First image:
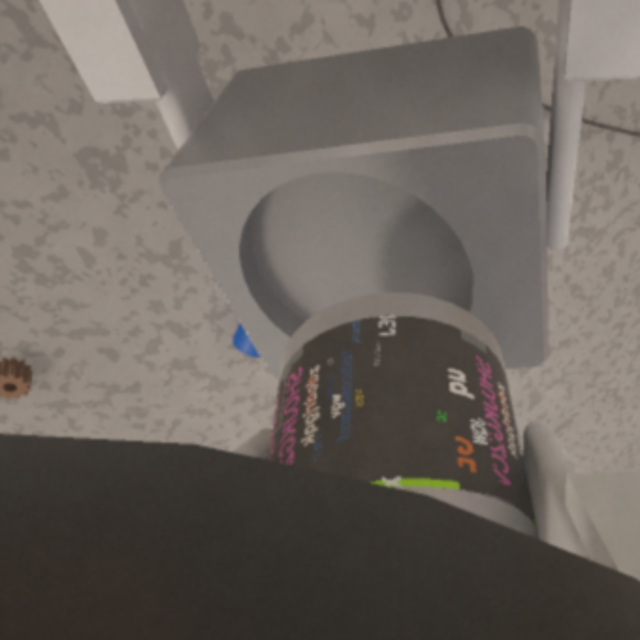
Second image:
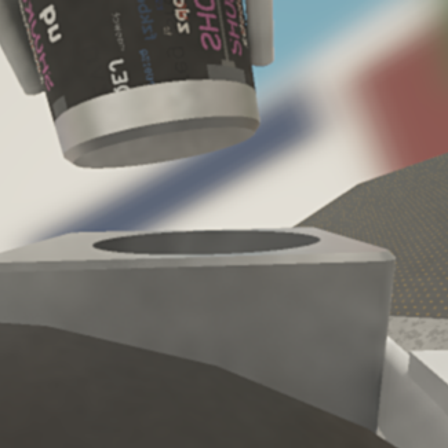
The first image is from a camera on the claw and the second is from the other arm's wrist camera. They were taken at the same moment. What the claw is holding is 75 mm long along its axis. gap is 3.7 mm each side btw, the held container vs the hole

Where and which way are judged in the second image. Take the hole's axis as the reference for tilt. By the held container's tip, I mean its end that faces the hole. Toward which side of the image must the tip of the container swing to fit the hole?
Left
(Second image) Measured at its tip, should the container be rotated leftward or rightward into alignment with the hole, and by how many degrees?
Leftward, 8.9°
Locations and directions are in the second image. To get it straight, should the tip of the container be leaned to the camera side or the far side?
Lean it 2.0° to the far side.
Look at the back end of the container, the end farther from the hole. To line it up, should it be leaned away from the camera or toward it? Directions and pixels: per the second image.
Toward it
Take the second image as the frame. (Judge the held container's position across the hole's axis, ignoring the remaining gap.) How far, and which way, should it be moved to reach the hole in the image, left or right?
10.6 mm right
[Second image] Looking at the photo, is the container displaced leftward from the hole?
Yes
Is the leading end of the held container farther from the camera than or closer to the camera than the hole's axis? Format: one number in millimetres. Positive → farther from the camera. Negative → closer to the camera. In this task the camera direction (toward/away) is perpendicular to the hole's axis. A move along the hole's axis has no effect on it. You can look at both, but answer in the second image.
10.3
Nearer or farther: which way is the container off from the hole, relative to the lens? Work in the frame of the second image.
Farther
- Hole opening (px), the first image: (358, 285)
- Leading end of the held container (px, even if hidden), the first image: (394, 374)
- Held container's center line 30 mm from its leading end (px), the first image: (398, 473)
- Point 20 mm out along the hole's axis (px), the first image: (344, 336)
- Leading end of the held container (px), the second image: (165, 150)
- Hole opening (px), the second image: (208, 239)
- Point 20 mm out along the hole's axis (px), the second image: (205, 163)
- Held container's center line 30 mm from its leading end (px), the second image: (140, 29)
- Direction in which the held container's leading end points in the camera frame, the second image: [0.17, 0.94, 0.30]
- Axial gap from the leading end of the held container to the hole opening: 24.3 mm
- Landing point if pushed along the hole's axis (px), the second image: (171, 237)
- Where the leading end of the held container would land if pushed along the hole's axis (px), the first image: (406, 310)
